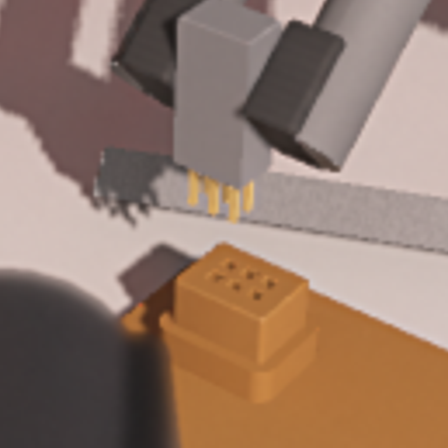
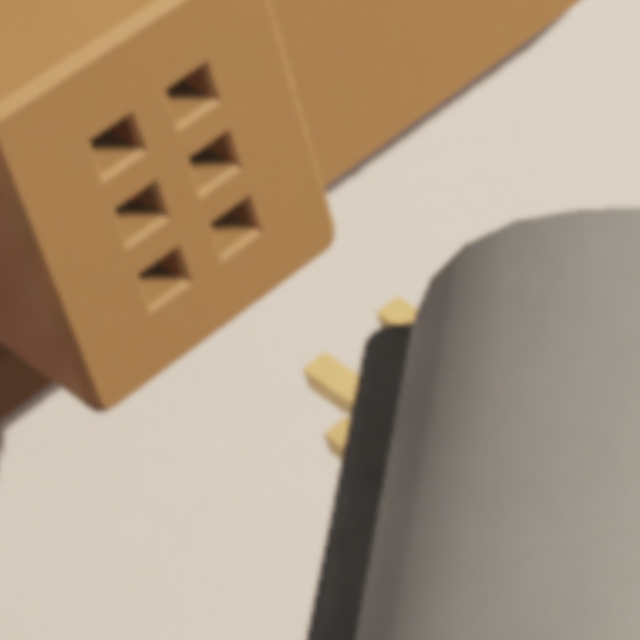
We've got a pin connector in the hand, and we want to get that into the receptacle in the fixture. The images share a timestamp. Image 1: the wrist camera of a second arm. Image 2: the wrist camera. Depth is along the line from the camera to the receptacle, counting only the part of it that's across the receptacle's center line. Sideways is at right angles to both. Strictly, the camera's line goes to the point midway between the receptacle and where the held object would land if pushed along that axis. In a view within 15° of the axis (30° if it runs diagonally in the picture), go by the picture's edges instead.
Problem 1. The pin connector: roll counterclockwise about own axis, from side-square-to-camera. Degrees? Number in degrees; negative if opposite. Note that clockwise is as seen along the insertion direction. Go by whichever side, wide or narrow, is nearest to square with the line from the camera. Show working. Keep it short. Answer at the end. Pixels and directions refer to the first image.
Across its leading end, its midline runs from x=197, y=196 to x=243, y=216
Square to the camera, that would run from x=192, y=205 to x=248, y=208
So it's rolled about 33° clockwise
Answer: -33
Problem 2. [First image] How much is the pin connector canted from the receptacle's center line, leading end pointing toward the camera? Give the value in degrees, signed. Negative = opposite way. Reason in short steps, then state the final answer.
If it were straight, the pin connector would be seen about 55° from end-on
It's seen about 54° from end-on
Its tail end leans 55 - 54 = 1° toward the camera, so its leading end points away from the camera
Answer: -1
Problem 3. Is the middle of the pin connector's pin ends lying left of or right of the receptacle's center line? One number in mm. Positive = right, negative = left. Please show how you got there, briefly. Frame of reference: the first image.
Leading end at x=220, y=206, receptacle at x=242, y=278
Gap along the axis ≈ 10.6 mm
Pushed straight in, it lands at x=217, y=264
Its miss has a component of 25.4 px left
Scale that way ≈ 6.85 px/mm
Offset = 25.4 / 6.85 = 3.7 mm
Answer: -3.7
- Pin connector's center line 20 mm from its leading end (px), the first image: x=226, y=88
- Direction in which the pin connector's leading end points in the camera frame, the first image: [-0.04, 0.80, 0.60]
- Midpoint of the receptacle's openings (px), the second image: x=178, y=189
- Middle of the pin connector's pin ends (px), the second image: x=373, y=406
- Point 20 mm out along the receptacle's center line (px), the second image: x=535, y=428
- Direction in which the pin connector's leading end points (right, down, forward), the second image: [-0.76, -0.39, 0.52]
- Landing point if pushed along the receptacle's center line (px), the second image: x=197, y=283
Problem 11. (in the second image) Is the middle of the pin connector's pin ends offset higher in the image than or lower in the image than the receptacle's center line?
Lower
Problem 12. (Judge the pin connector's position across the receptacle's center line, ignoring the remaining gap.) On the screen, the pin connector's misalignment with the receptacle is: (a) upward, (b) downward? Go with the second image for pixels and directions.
(b) downward
